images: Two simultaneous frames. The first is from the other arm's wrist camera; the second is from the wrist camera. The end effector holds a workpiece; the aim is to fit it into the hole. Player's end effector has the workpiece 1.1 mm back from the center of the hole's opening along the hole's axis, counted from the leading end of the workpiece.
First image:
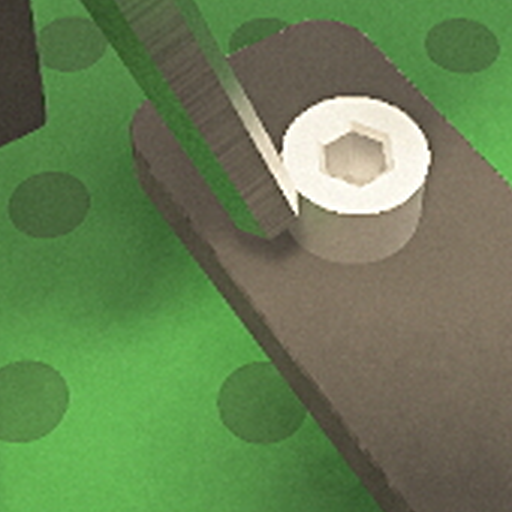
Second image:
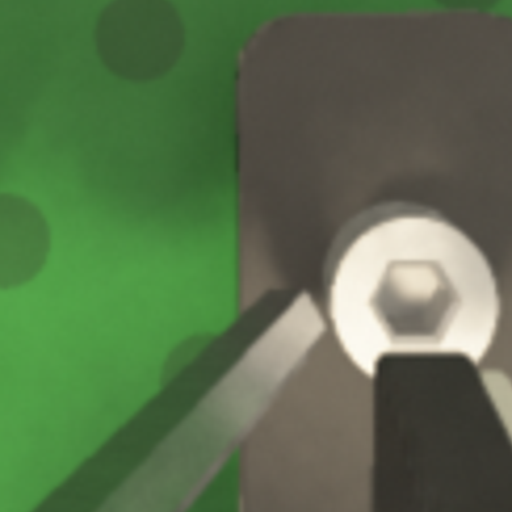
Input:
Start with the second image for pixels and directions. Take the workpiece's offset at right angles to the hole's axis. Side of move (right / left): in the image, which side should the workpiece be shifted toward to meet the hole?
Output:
Right
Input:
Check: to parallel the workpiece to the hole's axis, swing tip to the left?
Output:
yes
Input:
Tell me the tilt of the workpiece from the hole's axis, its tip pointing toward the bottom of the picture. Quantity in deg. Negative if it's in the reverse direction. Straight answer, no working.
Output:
-1
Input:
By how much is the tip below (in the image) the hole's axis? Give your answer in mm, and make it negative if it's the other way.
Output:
2
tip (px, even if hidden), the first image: (268,209)
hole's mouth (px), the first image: (355,153)
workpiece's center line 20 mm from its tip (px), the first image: (212,118)
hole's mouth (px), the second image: (415,302)
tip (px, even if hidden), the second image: (288,323)
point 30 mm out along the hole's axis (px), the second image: (479,394)
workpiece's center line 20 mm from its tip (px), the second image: (231,385)
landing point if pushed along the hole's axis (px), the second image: (287,320)
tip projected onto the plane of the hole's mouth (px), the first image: (268,215)
